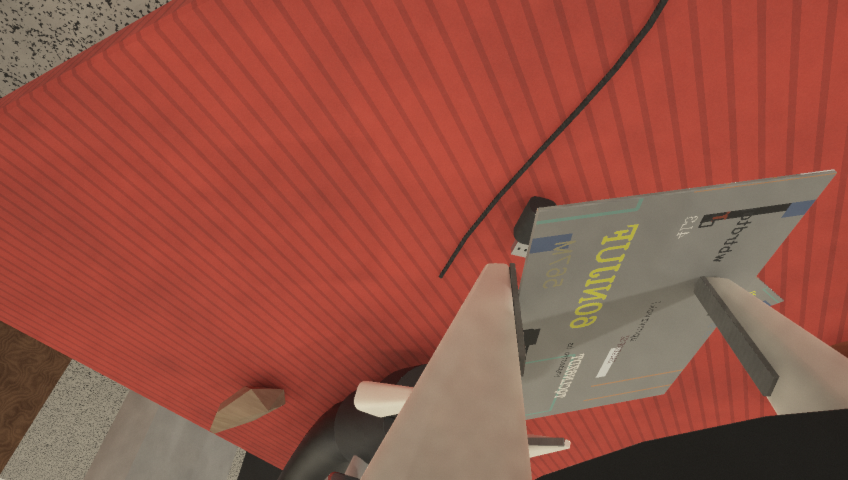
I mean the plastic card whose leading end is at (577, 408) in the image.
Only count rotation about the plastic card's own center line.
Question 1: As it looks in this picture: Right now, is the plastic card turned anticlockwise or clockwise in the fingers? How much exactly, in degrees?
Anticlockwise, 16.0°
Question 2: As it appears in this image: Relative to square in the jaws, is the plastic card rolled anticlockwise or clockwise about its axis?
Anticlockwise
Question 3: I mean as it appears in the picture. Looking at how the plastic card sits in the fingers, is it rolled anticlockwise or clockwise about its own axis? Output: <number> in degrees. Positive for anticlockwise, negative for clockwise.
16.0
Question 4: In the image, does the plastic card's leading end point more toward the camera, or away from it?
Away
